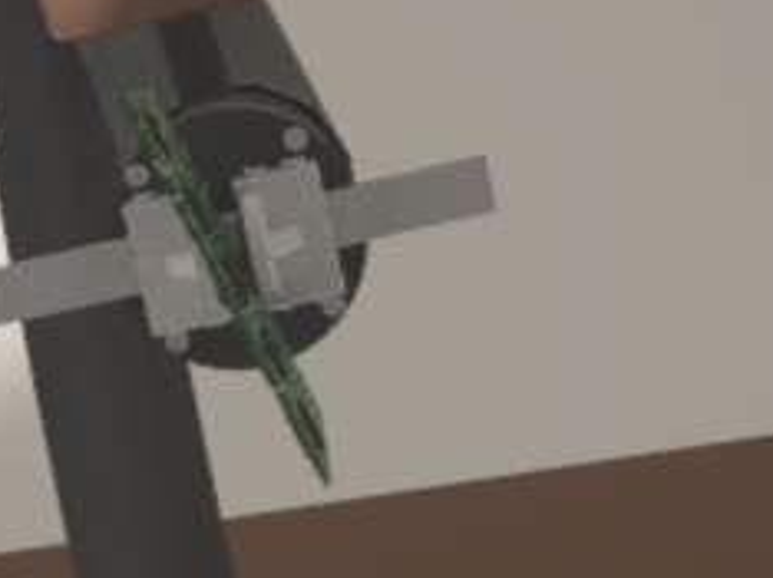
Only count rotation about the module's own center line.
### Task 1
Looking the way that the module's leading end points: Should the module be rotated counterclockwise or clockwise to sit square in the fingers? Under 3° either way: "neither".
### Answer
Counterclockwise
